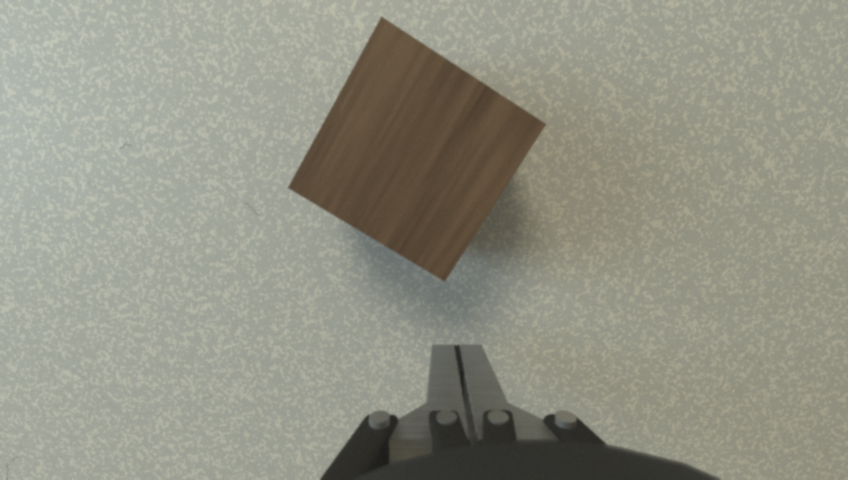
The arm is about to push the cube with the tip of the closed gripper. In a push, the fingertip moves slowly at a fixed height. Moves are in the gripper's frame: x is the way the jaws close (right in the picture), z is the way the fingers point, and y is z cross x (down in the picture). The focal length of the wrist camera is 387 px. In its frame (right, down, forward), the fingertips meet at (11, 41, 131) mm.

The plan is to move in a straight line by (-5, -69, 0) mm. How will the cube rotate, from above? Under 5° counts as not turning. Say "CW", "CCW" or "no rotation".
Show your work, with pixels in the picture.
The push goes from (456, 359) to (441, 151).
In the picture, it goes mostly up.
The center of mass is at (417, 159).
The push's line passes right of the center of mass.
Pushing up, right of the center of mass, turns it counterclockwise.
Answer: CCW
